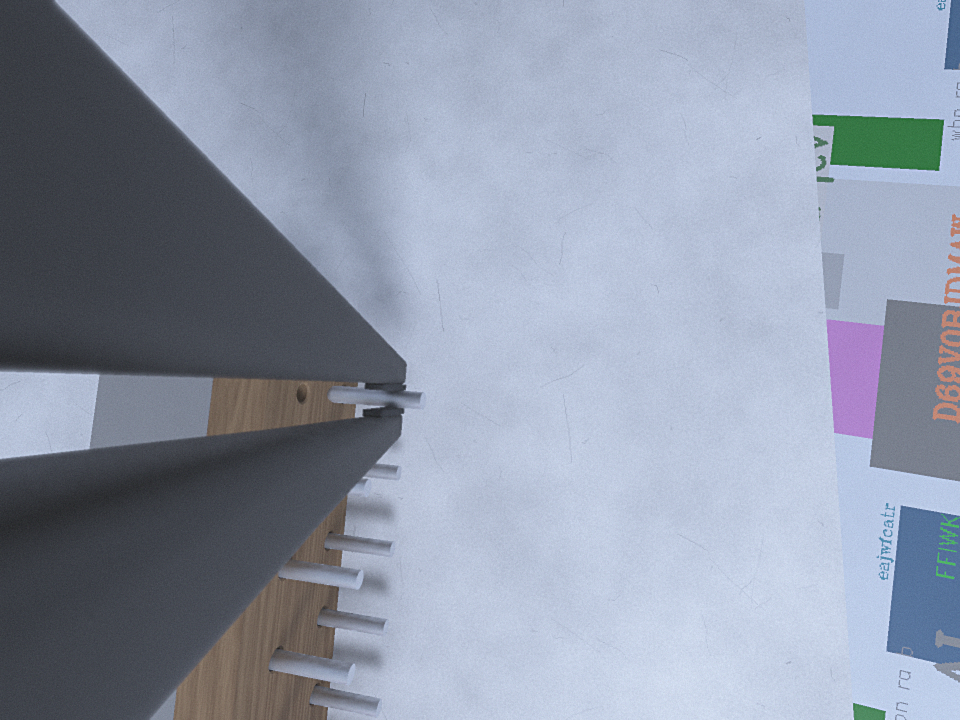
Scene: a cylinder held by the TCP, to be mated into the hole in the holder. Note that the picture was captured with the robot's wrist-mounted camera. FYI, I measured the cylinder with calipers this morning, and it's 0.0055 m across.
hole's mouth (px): (303, 393)
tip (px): (328, 393)
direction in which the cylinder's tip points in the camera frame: [-0.98, -0.06, 0.21]
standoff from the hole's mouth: 9 mm
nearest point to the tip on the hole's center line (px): (327, 395)
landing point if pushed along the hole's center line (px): (304, 391)
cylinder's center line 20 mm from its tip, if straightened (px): (386, 398)
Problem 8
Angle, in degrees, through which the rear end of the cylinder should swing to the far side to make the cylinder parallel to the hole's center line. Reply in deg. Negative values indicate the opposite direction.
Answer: 2
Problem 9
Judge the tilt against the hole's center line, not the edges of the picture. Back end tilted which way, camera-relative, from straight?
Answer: Toward the camera.
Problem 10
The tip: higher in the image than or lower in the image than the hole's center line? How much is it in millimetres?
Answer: 1 mm higher
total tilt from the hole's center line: 2°
